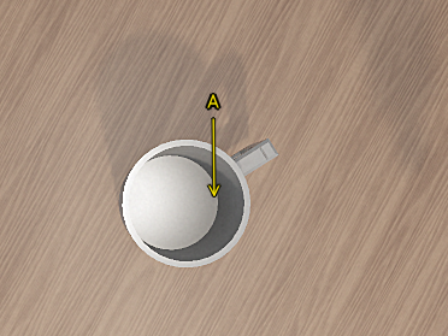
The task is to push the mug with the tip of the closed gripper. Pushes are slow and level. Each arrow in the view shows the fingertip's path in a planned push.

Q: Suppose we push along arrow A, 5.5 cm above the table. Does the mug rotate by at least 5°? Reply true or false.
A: true
